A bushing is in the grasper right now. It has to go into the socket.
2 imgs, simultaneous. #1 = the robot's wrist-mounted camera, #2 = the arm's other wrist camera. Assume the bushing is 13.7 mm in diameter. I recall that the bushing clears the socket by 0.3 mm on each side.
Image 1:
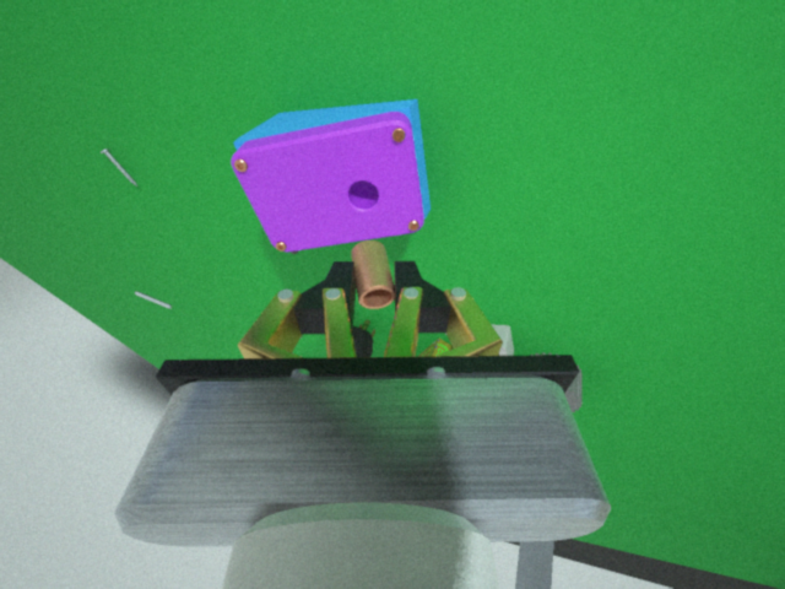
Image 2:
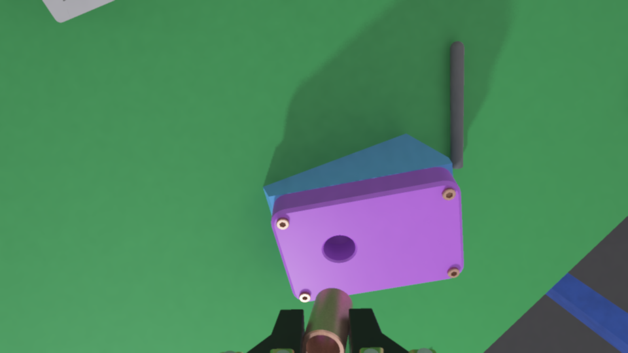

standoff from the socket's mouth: 36.8 mm
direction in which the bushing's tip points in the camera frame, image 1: [-0.19, -0.79, 0.58]
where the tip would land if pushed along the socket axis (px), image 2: [329, 239]
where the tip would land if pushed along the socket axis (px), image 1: [373, 206]
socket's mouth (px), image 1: [363, 196]
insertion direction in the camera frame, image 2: [-0.03, -0.49, 0.87]
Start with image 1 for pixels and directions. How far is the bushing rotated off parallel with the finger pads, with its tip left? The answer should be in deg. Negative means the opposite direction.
10.0
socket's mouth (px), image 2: [339, 249]
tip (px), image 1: [368, 252]
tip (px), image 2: [333, 304]
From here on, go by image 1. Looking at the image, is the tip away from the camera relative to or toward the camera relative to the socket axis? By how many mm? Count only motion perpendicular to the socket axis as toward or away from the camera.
away, 4.5 mm
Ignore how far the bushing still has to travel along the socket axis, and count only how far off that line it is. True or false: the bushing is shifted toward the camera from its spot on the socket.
False
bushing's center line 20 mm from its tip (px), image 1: [376, 292]
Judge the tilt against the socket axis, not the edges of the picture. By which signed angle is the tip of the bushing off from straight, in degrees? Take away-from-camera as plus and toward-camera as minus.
-8.6°
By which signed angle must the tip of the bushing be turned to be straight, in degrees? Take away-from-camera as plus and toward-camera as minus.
+8.6°
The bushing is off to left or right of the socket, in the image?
Right
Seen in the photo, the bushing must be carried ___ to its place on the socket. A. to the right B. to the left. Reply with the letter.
B
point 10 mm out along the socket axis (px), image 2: [340, 264]
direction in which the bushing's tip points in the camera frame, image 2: [0.17, -0.32, 0.93]
